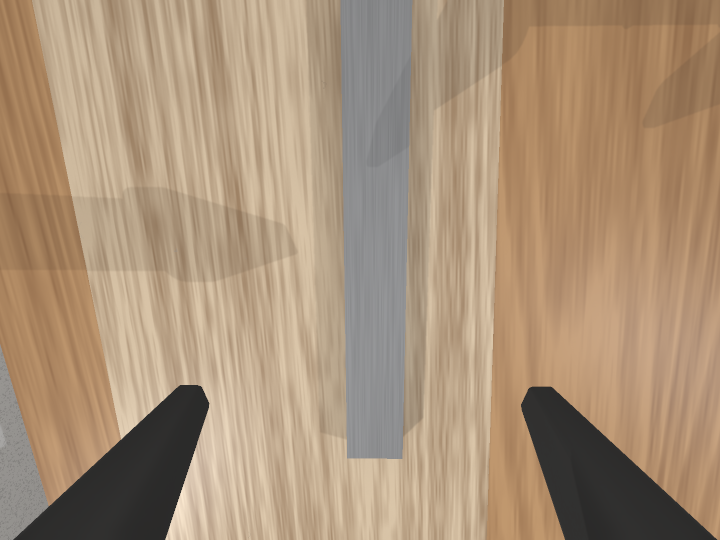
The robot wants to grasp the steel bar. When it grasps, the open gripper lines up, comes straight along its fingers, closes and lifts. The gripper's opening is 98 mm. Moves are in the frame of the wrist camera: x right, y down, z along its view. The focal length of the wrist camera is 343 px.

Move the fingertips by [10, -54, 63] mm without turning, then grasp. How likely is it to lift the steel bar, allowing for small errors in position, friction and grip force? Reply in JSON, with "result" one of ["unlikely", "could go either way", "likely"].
{"result": "likely"}

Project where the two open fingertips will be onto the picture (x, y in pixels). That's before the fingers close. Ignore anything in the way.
[282, 239] and [482, 239]

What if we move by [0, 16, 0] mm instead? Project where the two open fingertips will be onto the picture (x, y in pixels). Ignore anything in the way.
[205, 447] and [524, 449]

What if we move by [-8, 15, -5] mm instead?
[173, 451] and [506, 453]

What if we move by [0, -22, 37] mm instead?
[245, 310] and [481, 311]

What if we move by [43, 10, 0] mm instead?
[344, 429] and [665, 430]

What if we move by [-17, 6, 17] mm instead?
[181, 393] and [454, 394]

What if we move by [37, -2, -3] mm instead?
[324, 391] and [655, 393]

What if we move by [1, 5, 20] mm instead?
[231, 389] and [500, 390]
